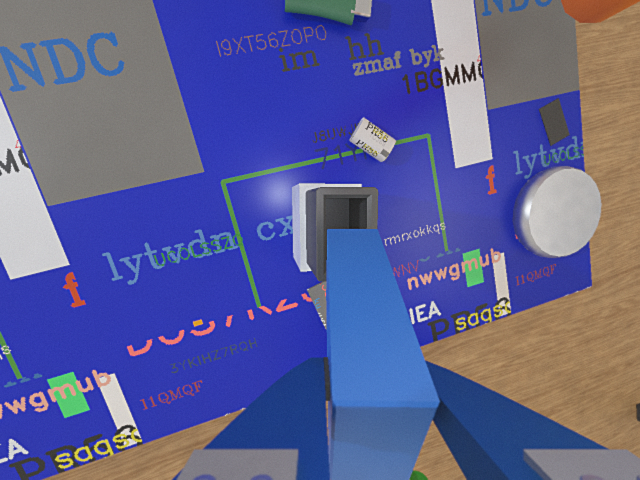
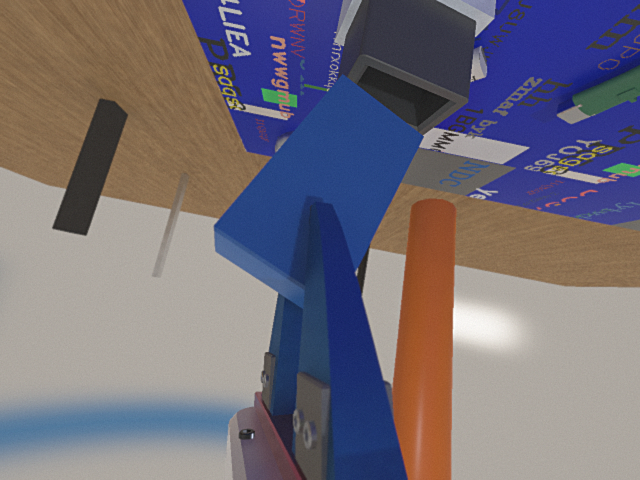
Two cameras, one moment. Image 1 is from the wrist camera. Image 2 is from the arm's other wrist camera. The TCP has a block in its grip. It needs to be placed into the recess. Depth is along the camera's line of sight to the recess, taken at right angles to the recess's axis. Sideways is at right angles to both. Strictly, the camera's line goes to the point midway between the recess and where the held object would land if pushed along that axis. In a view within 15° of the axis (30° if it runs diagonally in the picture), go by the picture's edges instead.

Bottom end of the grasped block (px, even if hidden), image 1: (349, 263)
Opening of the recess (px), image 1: (347, 234)
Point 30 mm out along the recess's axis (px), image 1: (366, 242)
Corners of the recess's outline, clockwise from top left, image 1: (326, 198), (368, 197), (367, 269), (327, 271)
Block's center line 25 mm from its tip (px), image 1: (354, 297)
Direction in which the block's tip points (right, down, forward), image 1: [0.02, -0.50, 0.86]
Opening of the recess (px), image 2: (395, 103)
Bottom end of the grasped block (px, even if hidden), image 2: (370, 124)
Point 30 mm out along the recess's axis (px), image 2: (386, 161)
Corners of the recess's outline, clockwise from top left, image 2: (367, 69), (449, 104), (416, 130), (345, 103)
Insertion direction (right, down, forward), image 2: [0.18, -0.97, 0.17]
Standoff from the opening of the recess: 17.9 mm
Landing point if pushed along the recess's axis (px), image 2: (376, 88)
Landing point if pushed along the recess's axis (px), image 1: (340, 256)
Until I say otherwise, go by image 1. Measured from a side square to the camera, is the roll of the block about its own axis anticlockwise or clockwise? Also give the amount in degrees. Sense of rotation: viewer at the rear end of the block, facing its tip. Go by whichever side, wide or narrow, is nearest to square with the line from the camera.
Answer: 10 deg clockwise
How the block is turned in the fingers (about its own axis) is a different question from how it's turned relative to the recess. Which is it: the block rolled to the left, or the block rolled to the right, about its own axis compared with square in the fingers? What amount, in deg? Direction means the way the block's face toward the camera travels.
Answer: 0 deg
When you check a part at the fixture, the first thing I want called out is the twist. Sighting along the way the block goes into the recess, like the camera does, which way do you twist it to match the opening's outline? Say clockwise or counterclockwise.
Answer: clockwise
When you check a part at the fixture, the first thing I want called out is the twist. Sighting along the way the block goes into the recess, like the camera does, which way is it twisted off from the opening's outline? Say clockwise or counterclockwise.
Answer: counterclockwise
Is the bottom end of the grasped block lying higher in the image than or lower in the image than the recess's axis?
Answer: Lower
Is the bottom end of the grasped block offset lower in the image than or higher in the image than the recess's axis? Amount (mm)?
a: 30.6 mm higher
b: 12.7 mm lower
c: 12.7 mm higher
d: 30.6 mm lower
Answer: b
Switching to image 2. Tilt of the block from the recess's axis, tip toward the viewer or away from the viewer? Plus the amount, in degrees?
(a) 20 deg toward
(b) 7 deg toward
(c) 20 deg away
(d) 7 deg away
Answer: c
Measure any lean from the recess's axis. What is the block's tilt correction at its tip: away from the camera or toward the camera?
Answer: The tip needs 20° toward the camera.
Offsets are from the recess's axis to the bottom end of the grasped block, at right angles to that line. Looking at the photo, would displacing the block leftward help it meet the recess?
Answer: No
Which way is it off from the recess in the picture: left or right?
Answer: Left
